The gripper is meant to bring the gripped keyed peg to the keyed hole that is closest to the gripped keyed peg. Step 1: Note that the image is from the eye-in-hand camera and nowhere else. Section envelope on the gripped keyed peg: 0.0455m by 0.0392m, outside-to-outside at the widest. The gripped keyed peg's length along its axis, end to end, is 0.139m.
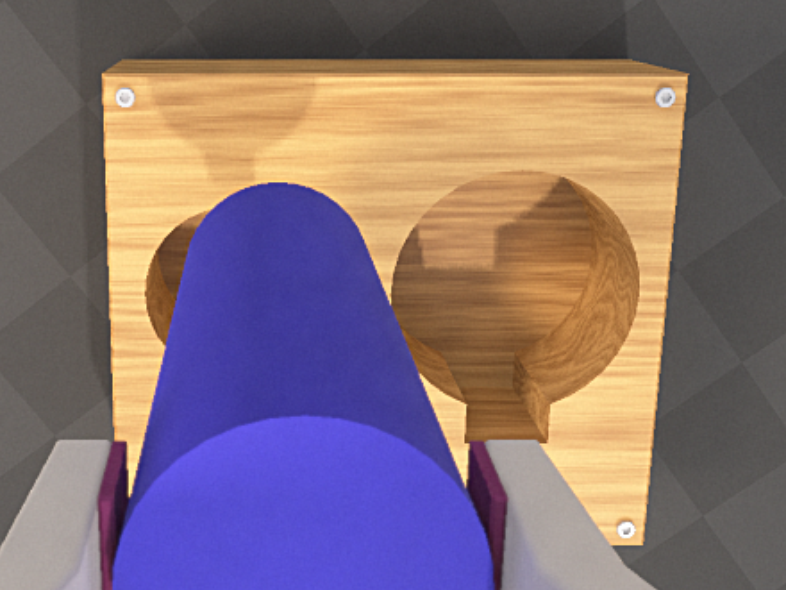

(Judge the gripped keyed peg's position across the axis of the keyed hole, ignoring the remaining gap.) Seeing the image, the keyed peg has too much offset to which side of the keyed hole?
The right

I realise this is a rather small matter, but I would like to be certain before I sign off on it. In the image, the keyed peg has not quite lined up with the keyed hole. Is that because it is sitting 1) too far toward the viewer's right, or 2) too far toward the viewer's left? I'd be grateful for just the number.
1

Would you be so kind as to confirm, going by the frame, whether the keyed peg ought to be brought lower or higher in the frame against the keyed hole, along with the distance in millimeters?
Lower, 15.9 mm
